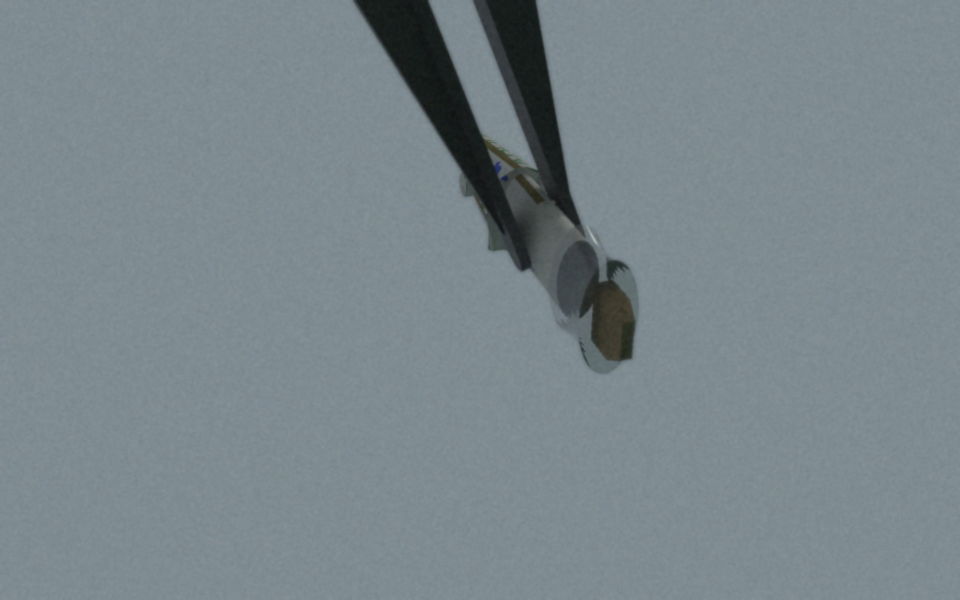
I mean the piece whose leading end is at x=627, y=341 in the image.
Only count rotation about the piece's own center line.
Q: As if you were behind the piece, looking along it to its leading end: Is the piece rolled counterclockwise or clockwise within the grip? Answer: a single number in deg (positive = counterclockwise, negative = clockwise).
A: 19
